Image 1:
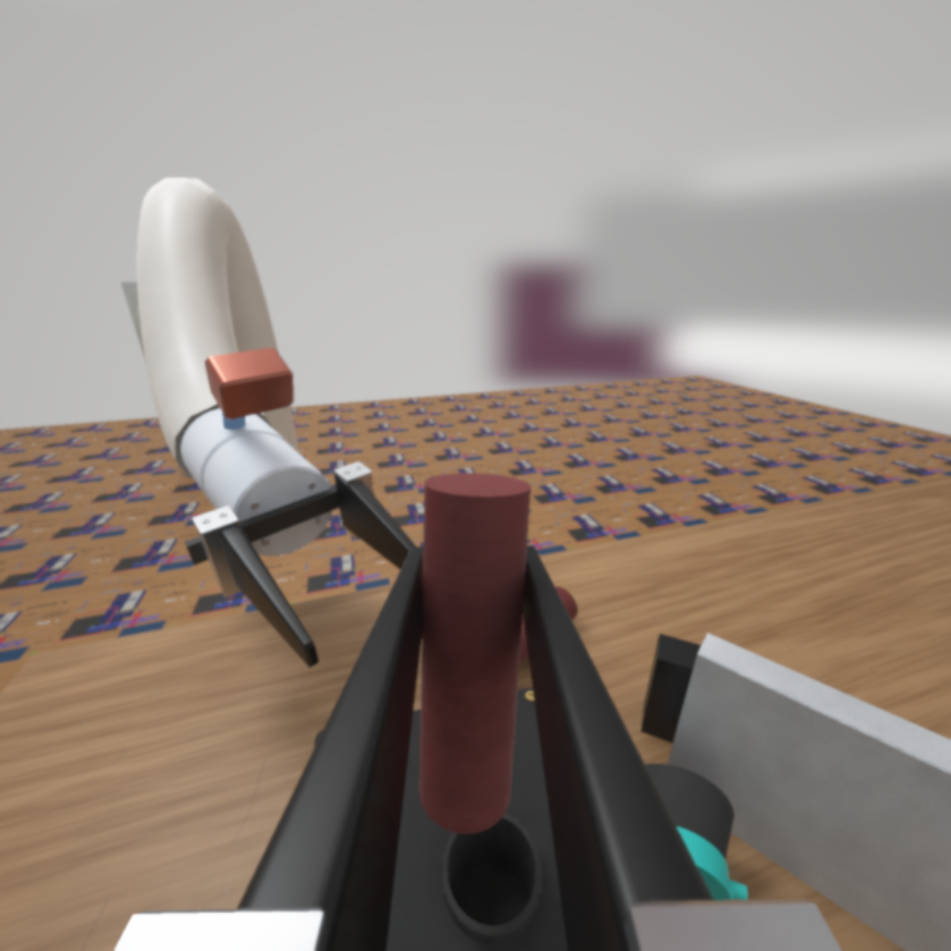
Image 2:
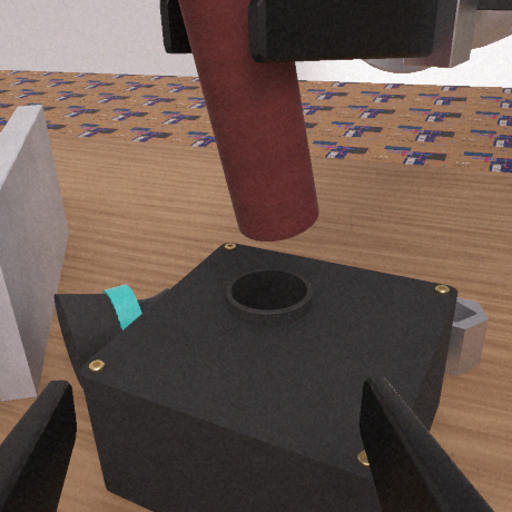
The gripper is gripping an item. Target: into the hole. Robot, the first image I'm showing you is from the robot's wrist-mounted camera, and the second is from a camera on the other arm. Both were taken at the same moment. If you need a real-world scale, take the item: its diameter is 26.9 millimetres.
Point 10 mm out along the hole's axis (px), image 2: (268, 265)
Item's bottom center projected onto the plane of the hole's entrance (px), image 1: (466, 849)
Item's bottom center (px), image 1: (465, 787)
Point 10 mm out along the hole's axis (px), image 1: (491, 847)
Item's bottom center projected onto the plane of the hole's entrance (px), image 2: (278, 301)
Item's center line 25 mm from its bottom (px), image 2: (263, 149)
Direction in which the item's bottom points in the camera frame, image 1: [-0.04, 0.98, 0.20]
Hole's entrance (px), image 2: (268, 289)

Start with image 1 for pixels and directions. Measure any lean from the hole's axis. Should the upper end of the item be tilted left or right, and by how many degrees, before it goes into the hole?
Left, 3 degrees

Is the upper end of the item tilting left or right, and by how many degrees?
Right, 3 degrees
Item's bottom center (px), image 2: (278, 217)

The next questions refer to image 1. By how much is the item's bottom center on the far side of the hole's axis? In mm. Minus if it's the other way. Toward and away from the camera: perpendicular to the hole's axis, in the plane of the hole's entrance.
+4.3

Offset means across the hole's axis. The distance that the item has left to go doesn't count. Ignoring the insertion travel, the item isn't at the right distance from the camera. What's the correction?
Bring it closer to the camera.
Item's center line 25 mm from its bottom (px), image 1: (468, 714)

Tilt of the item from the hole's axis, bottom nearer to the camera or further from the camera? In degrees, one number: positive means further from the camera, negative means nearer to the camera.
-13

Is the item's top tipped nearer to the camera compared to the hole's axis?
No
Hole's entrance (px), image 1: (491, 865)
